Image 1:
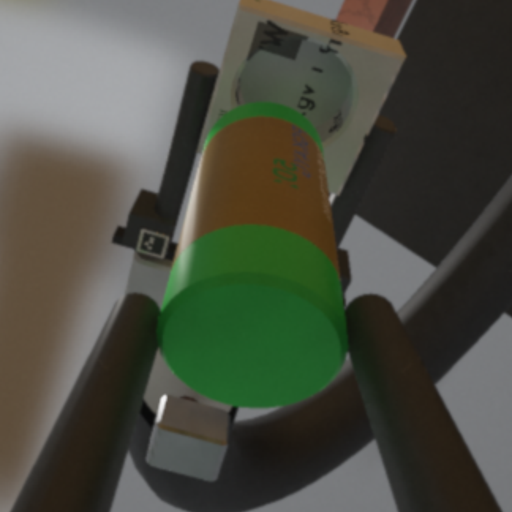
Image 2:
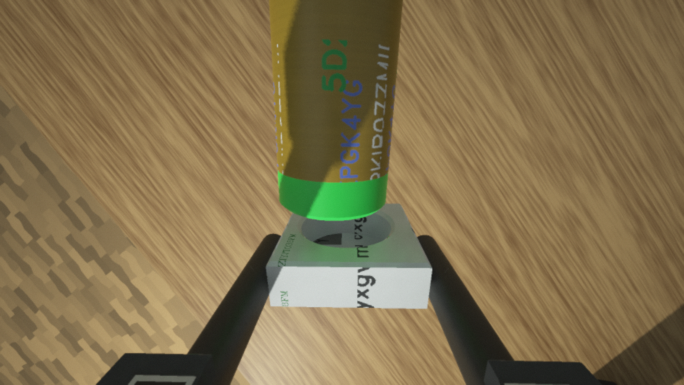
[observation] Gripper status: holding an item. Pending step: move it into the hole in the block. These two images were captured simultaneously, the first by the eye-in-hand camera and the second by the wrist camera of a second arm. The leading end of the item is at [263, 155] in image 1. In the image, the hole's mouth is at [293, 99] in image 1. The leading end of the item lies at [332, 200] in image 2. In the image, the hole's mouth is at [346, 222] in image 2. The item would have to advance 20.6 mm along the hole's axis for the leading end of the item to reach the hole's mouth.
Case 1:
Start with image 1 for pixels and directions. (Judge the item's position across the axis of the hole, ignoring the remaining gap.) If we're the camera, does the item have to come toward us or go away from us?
toward us
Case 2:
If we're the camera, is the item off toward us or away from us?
away from us
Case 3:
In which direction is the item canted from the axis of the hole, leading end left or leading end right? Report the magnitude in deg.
left, 2°
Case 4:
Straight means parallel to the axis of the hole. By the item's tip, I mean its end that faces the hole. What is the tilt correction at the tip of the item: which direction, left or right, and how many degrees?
Right, 2°
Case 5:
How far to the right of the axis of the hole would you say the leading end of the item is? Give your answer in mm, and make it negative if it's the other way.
-10.3
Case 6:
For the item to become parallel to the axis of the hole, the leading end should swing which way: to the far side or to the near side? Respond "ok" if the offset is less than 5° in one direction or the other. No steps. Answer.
ok
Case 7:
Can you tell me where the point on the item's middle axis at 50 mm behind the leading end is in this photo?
[258, 223]
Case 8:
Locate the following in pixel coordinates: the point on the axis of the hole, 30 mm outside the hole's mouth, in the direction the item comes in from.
[291, 130]
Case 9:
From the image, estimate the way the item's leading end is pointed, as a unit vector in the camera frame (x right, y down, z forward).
[0.10, -0.54, 0.84]
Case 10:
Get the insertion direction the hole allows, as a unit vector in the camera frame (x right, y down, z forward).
[0.14, -0.55, 0.83]
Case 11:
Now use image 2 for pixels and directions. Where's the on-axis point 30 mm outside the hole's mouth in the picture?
[346, 170]
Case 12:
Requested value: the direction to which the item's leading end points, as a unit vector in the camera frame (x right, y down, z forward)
[-0.03, 0.95, 0.31]
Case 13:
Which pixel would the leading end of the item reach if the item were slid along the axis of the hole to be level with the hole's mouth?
[333, 239]
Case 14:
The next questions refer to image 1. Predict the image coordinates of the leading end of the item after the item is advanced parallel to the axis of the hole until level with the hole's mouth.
[266, 133]
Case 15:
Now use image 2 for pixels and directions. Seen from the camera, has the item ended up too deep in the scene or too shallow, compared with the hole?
Too shallow
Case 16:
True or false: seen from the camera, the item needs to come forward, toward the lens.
False
